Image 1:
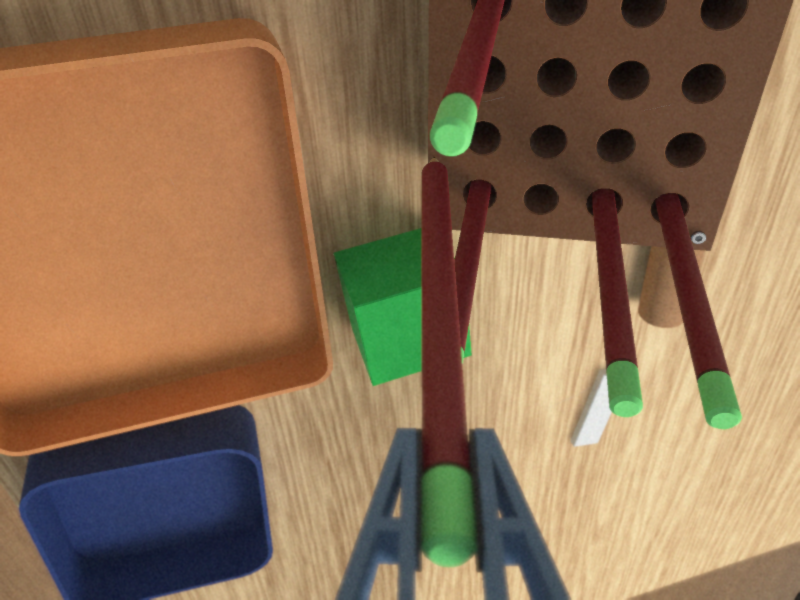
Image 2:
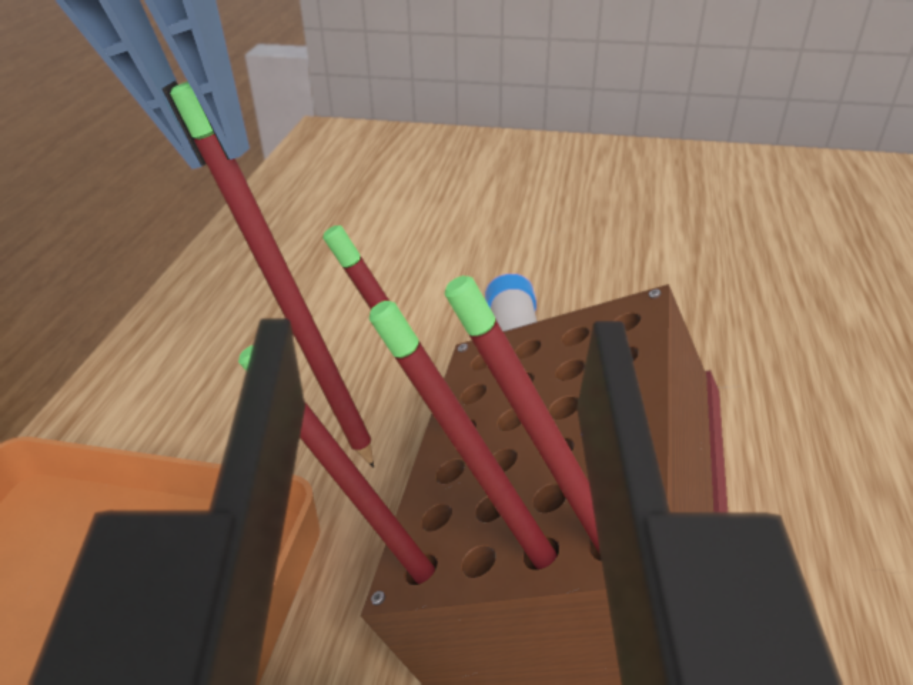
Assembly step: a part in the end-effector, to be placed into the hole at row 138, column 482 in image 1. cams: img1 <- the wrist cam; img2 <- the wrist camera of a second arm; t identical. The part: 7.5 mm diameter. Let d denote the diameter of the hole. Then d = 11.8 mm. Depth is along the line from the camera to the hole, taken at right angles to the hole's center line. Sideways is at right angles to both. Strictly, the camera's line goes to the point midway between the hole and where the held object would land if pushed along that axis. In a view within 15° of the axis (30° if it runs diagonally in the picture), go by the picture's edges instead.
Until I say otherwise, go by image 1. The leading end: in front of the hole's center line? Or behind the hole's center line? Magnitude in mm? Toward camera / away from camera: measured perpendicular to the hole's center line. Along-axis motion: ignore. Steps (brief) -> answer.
Image 1: leading end at x=433, y=157, hole at x=482, y=138
Image 2: leading end at x=373, y=467, hole at x=436, y=516
Let g be the gap along the axis, d the offset away from image 1's camera, and s the offset to the right in image 1
s ≈ -13.3 mm
In image 1 it looks 8.2 mm out along the axis: 0.42 g + 0.91 d + 0.06 s = 8.2
In image 2 it looks 26.3 mm out along the axis: 0.79 g - 0.38 d - 0.49 s = 26.3
Solving: g = 24.4 mm, d = -1.4 mm
So: 1.4 mm in front
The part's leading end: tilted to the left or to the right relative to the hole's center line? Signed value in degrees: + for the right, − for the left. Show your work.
Leading end at x=433, y=157
50 mm back along its center line: x=437, y=242
If it were straight, that would be at x=404, y=249
The difference has a component of 30.5 px to the right
At about 4.12 px/mm, that's 30.5 / 4.12 = 7.4 mm
Its tail end leans asin(7.4 / 50) = 9° that way, so its leading end points to the left
So: -9
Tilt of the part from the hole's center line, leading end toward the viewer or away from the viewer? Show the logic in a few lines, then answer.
Leading end at x=433, y=157
50 mm back along its center line: x=437, y=242
If it were straight, that would be at x=404, y=249
The difference has a component of 13.2 px toward the viewer
At about 3.39 px/mm, that's 13.2 / 3.39 = 3.9 mm
Its tail end leans asin(3.9 / 50) = 4° that way, so its leading end points away from the viewer
So: Away
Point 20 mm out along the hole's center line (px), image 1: x=476, y=165
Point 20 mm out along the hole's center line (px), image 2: x=407, y=478
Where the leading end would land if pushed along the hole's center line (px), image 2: x=408, y=513
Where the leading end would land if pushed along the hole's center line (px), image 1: x=444, y=124
